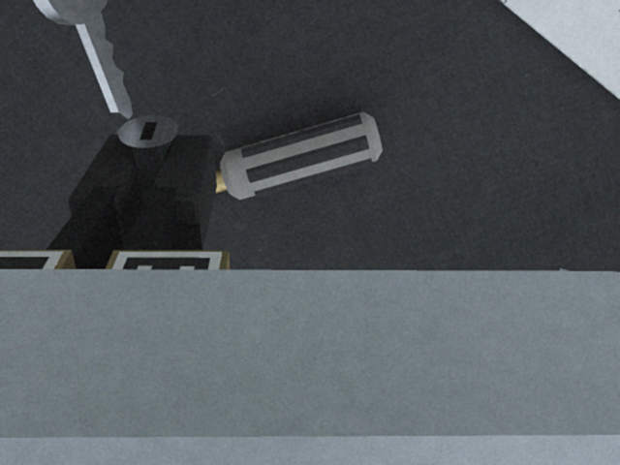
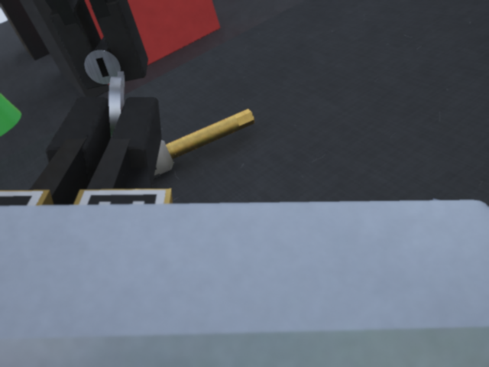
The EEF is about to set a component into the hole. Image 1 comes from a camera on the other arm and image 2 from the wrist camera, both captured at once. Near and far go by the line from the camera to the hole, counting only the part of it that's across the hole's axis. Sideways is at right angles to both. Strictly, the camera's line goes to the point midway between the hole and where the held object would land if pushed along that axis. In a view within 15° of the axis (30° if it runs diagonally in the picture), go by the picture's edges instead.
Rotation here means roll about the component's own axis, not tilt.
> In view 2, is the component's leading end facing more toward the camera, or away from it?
Away
